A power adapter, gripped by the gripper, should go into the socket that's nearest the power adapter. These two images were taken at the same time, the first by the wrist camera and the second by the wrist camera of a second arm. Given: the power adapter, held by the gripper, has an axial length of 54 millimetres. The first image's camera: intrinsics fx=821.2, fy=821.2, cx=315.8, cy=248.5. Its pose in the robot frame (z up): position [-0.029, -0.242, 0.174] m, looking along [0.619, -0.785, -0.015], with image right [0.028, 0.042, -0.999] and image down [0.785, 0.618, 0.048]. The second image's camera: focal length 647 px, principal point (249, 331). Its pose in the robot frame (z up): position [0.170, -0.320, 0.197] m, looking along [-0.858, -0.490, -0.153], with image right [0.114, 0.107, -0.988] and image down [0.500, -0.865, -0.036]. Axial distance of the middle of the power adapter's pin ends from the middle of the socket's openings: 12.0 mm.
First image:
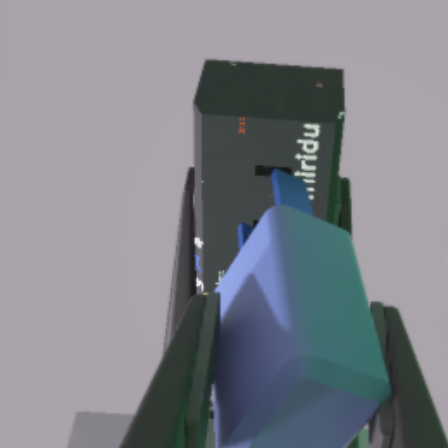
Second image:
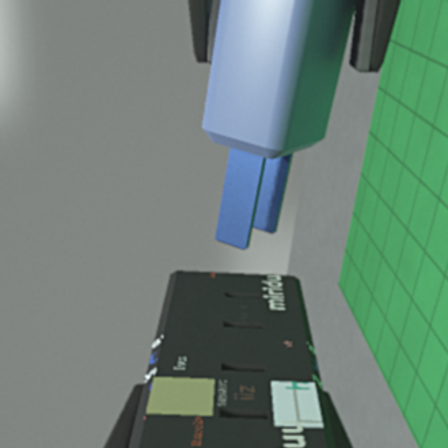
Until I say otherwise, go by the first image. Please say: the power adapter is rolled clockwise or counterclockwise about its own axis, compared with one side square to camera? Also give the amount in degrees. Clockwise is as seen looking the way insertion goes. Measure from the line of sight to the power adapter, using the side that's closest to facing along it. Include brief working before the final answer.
Across its tip, its midline runs from (255, 197) to (286, 210)
Square to the camera, that would run from (254, 206) to (288, 201)
So it's rolled about 36° clockwise
Answer: clockwise, 36 deg
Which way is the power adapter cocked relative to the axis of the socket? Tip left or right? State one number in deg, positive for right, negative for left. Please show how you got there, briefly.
Tip at (271, 204)
50 mm back along its center line: (300, 413)
If it were straight, that would be at (251, 412)
The difference has a component of 48.9 px right
At about 7.58 px/mm, that's 48.9 / 7.58 = 6.5 mm
Its back end leans asin(6.5 / 50) = 7° that way, so its tip points left
Answer: -7
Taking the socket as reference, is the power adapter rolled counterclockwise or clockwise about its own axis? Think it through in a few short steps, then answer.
Across its tip, its midline runs from (255, 197) to (286, 210)
Matched to the socket, that would run from (253, 204) to (288, 203)
So it's rolled about 27° clockwise
Answer: clockwise
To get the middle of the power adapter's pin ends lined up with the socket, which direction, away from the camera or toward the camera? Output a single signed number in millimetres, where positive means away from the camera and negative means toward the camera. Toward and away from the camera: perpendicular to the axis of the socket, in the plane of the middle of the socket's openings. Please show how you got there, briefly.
The first image: tip at (271, 204), socket at (272, 199)
The second image: tip at (246, 237), socket at (242, 309)
Let g be the gap along the axis, d the offset away from the first image's camera, and s the offset to the right in the first image
s ≈ -0.1 mm
In the first image it looks 0.9 mm out along the axis: 0.55 g + 0.84 d = 0.9
In the second image it looks 13.7 mm out along the axis: 0.9 g - 0.44 d = 13.7
Solving: g = 11.9 mm, d = -6.7 mm
Answer: 6.7
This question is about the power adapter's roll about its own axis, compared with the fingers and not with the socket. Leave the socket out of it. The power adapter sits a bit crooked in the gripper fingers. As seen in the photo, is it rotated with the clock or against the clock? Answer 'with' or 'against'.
with
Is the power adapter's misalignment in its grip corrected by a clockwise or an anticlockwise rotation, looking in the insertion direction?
Anticlockwise
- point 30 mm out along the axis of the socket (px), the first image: (262, 296)
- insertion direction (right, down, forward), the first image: [0.01, -0.59, 0.81]
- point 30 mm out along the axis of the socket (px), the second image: (251, 148)
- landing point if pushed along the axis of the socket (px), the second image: (243, 294)
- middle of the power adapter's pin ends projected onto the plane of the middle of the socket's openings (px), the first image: (274, 169)
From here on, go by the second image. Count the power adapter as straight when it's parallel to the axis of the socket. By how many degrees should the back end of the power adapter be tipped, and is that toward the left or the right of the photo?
7°, toward the left.
